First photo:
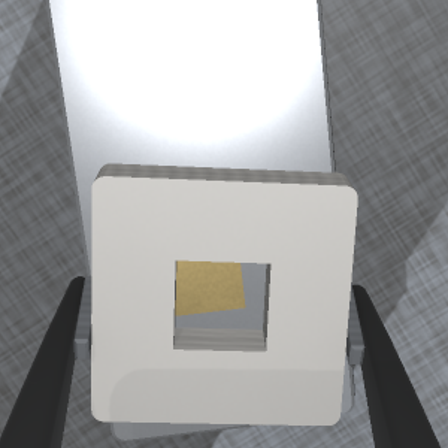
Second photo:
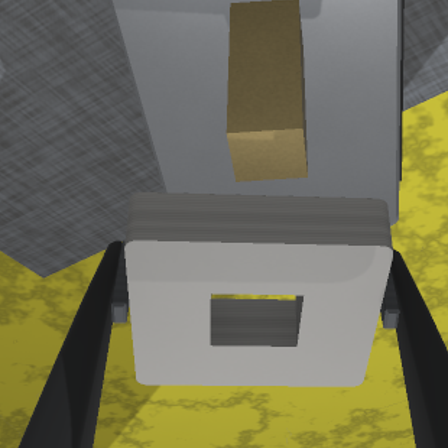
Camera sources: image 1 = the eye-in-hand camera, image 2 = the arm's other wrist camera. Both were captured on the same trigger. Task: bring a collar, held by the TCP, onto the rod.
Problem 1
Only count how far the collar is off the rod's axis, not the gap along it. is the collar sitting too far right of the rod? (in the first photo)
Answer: yes
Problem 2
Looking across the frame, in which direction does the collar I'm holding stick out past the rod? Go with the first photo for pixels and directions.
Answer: To the right.
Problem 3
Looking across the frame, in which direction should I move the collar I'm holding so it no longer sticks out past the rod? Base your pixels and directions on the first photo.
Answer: To the left.
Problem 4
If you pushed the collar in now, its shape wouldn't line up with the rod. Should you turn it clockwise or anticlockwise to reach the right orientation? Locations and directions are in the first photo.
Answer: Turn it anticlockwise.
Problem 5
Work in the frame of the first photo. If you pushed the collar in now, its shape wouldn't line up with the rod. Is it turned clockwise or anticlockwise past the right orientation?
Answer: It's turned clockwise past it.
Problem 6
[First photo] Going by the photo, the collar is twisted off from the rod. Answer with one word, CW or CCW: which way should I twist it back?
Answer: CCW
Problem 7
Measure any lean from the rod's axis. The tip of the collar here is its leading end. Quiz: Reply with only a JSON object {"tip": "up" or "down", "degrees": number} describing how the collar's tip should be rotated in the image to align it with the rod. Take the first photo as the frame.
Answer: {"tip": "down", "degrees": 3}
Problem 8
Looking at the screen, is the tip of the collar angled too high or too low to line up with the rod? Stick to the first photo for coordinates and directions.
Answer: Too high
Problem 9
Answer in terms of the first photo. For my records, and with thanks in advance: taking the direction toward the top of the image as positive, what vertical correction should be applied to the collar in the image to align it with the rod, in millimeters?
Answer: -4.5 mm
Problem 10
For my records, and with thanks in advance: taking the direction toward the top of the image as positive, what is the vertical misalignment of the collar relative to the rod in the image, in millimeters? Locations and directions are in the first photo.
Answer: +4.5 mm
